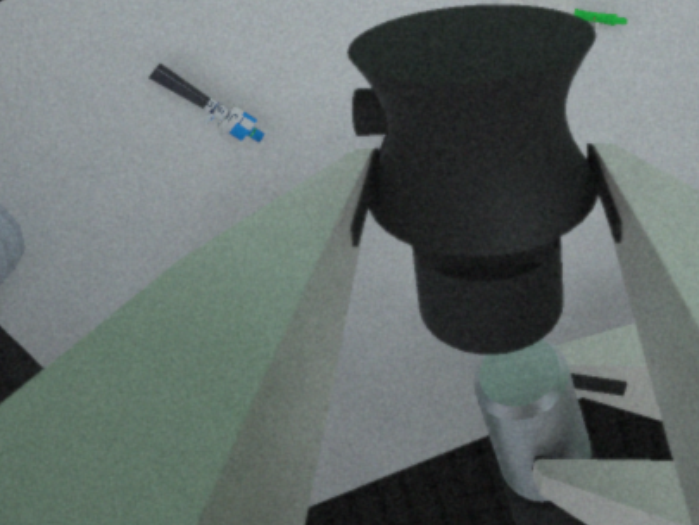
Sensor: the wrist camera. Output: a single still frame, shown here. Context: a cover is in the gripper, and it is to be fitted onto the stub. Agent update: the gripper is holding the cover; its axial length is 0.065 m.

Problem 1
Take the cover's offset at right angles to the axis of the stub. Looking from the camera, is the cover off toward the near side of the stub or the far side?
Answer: Near side
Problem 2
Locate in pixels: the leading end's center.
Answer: (490, 298)
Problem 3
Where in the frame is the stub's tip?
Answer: (518, 369)
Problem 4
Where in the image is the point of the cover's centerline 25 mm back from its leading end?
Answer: (483, 205)
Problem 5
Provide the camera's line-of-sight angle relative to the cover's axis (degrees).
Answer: 49
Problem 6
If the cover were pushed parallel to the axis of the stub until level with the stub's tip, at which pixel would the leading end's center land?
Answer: (519, 391)
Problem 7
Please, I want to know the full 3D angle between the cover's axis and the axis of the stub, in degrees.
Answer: 11
